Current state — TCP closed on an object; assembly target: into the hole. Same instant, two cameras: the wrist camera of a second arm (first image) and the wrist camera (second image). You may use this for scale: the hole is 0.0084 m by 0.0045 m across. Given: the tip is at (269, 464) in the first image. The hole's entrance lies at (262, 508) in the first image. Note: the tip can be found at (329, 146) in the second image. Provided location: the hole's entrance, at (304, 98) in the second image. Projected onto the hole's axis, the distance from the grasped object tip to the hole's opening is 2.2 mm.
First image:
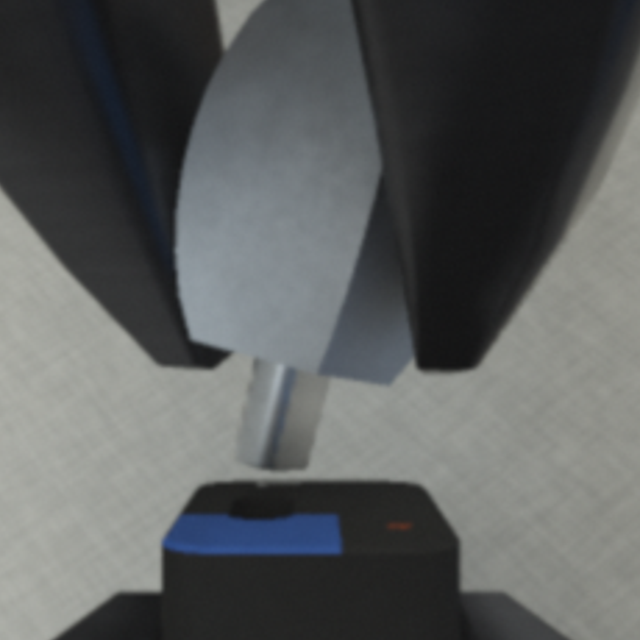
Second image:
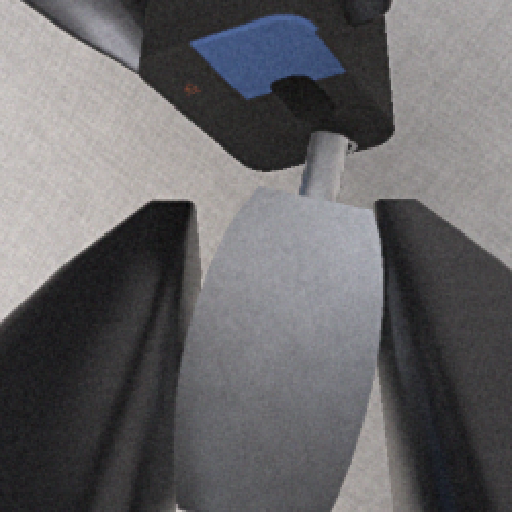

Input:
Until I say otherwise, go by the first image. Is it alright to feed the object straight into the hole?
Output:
Not yet. Swing the object's tail end 14° to the left, pivoting on its tip. Twist it 28° anticlockwise, as seen from its tail end. Shift the object 0.5 mm to the left and 6.2 mm nearer to the camera. Then slide it straight in.

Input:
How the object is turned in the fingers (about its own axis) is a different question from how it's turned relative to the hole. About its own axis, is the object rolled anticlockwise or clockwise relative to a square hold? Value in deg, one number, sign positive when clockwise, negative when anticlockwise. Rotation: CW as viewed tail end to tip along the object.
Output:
-1

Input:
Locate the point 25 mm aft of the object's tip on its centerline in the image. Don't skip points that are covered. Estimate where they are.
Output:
(351, 141)

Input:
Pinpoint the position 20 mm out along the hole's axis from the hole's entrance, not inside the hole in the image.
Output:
(261, 220)

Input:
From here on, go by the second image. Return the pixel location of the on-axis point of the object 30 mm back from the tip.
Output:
(260, 469)

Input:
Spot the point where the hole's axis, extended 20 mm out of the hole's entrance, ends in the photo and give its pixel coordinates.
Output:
(306, 300)

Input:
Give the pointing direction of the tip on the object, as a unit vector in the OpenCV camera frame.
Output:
[0.22, -0.86, 0.47]

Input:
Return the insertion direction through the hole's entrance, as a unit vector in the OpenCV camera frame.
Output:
[0.00, -0.81, 0.58]

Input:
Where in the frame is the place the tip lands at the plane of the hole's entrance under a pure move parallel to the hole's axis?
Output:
(328, 128)

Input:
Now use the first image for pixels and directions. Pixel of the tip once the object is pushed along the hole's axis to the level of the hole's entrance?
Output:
(269, 492)

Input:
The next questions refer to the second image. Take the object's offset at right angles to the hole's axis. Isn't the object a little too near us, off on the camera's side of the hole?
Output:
No

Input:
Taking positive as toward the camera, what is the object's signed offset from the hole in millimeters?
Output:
-5.7 mm
